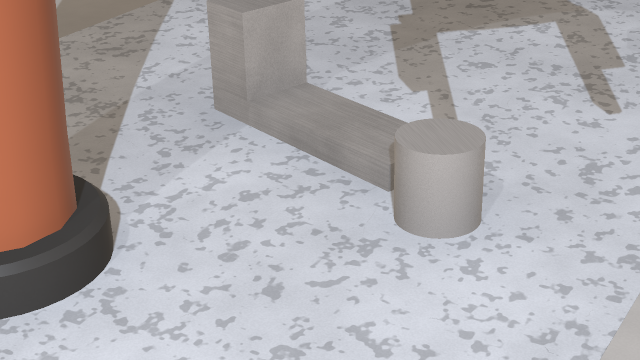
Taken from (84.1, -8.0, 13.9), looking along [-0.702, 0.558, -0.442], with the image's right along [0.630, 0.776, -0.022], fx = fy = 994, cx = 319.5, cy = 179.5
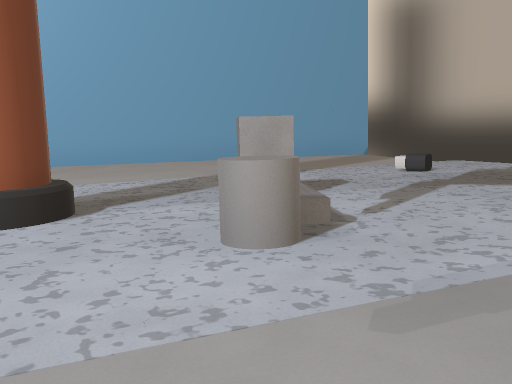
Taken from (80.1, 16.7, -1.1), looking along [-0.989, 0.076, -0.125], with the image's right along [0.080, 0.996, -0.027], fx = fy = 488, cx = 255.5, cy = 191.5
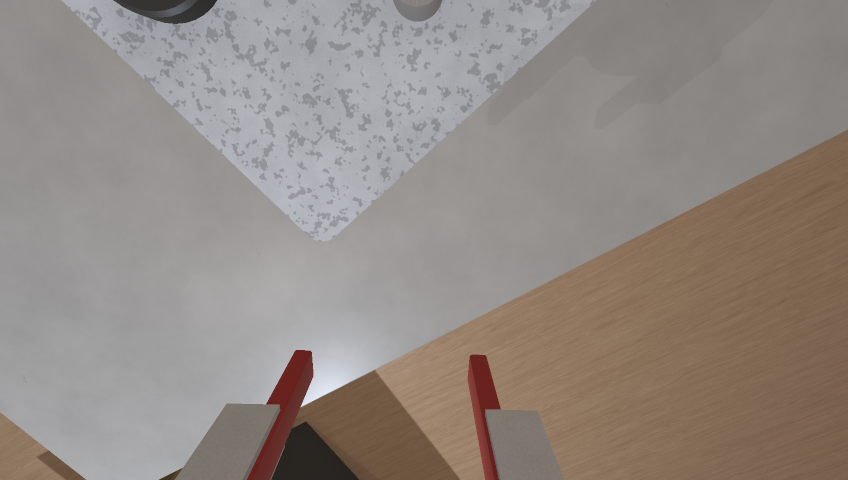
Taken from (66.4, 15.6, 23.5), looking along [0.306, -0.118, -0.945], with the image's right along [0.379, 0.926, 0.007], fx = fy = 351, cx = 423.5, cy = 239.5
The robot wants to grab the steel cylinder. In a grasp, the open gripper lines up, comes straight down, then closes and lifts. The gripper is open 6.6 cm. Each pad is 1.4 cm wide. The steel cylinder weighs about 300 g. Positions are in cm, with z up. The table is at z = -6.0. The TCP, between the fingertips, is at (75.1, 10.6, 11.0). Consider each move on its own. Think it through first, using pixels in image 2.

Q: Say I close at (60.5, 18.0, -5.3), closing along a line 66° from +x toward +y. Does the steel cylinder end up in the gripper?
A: Open fingertips: (179, 230) and (330, 237)
Their height above the table: 0.7 cm
Way in: clear.
The fingers overlap it by 3.0 cm from their tips.
They meet a corner or a slope.
That's too steep for friction to hold.
Answer: No.

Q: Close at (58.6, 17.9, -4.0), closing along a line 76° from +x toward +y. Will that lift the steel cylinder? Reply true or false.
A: Open fingertips: (173, 196) and (319, 195)
Their height above the table: 2.0 cm
Way in: clear.
The fingers overlap it by 1.7 cm from their tips.
Width at the pads: 3.6 cm
Once gripped, the pads press on it head-on.
Weight: about 300 g
Center of mass: (259, 199), 0.3 cm horizontally from the middle of where it's gripped
The pads can hold that.
Answer: true

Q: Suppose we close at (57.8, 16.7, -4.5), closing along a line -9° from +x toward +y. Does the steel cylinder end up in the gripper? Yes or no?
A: Open fingertips: (206, 220) and (228, 197)
Their height above the table: 1.5 cm
Way in: clear.
The fingers overlap it by 2.2 cm from their tips.
They meet a corner or a slope.
That's too steep for friction to hold.
Answer: No

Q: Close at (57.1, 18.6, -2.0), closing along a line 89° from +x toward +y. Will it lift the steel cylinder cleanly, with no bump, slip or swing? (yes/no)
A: Open fingertips: (185, 151) and (325, 147)
Their height above the table: 4.0 cm
Way in: clear.
Between the pads: nothing. They close 0.3 cm short of it.
Answer: no
